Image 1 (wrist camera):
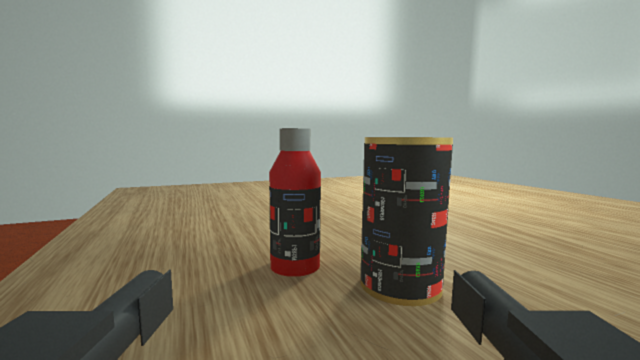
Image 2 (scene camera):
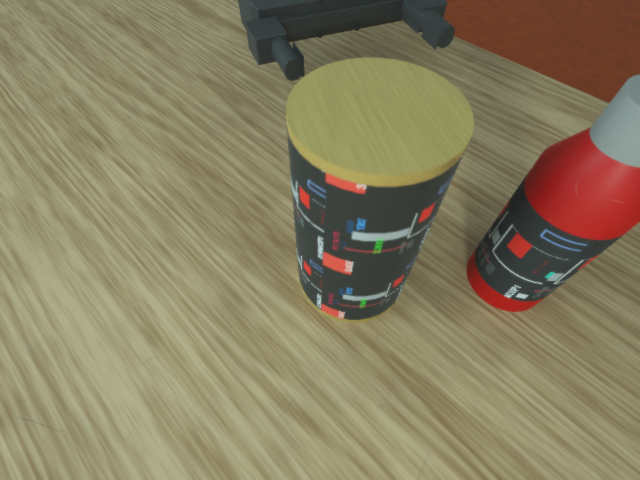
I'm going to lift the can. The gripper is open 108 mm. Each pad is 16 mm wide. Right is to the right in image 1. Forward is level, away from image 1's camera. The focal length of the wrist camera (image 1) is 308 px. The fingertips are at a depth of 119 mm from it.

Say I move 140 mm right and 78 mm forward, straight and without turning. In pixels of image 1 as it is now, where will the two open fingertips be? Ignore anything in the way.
(450, 231) and (618, 232)

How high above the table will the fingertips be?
63 mm

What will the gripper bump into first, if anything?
Nothing
